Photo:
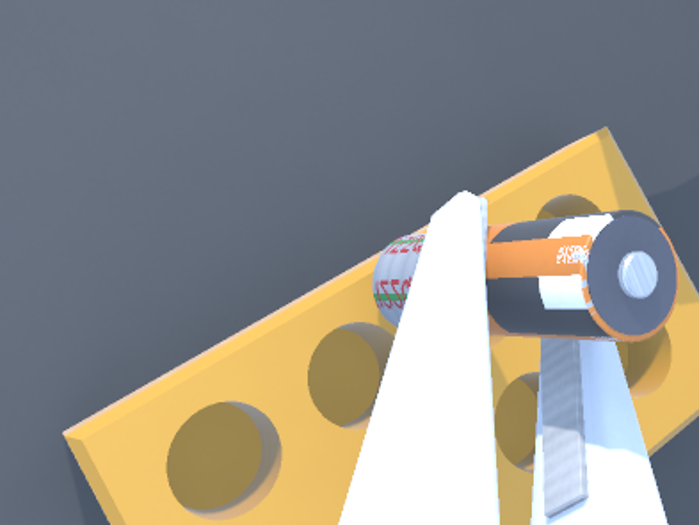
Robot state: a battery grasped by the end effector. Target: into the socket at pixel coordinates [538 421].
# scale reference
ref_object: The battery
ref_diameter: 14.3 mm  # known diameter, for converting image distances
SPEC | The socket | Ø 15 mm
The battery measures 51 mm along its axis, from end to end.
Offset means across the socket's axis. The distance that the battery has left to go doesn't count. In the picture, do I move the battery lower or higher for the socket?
Move it lower in the picture.
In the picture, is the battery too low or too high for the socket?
It's too high in the picture.
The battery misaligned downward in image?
No
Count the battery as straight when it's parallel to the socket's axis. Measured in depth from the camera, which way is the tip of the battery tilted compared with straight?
Toward the camera
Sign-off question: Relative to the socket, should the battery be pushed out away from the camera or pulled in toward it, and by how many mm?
Out away from the camera, 19.1 mm
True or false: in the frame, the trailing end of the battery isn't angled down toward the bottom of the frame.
False
